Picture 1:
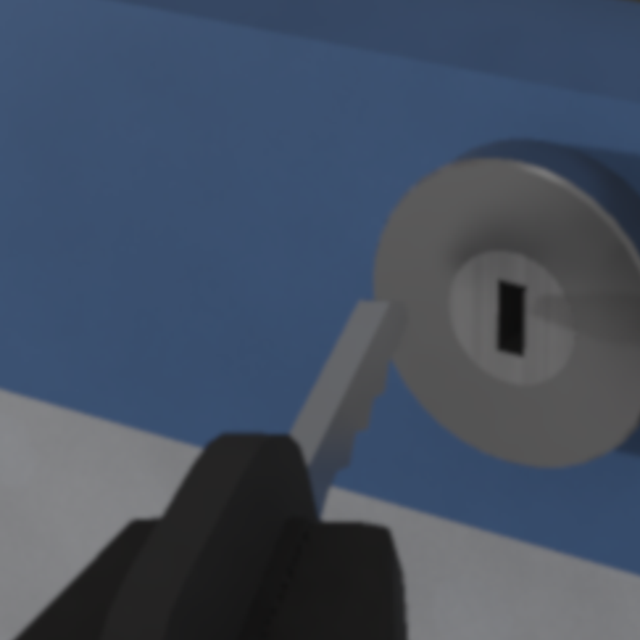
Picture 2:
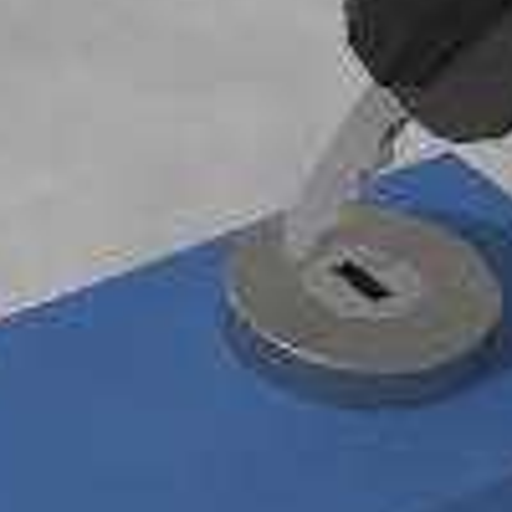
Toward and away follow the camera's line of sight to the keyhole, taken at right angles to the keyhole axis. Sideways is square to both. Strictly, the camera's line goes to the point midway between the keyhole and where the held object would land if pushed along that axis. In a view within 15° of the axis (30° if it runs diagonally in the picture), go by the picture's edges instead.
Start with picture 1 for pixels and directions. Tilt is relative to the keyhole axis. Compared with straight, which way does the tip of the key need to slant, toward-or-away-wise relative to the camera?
Toward the camera
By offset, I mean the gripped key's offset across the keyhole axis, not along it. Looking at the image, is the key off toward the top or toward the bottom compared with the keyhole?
It's off toward the top of the image.
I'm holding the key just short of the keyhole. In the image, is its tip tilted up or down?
Up
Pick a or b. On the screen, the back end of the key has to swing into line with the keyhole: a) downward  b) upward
b
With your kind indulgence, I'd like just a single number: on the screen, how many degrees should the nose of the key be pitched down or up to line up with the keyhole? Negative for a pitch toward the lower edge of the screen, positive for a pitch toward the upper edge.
-21°
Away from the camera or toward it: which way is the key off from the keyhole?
away
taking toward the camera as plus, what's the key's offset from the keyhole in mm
-5.3 mm
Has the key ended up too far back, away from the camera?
Yes
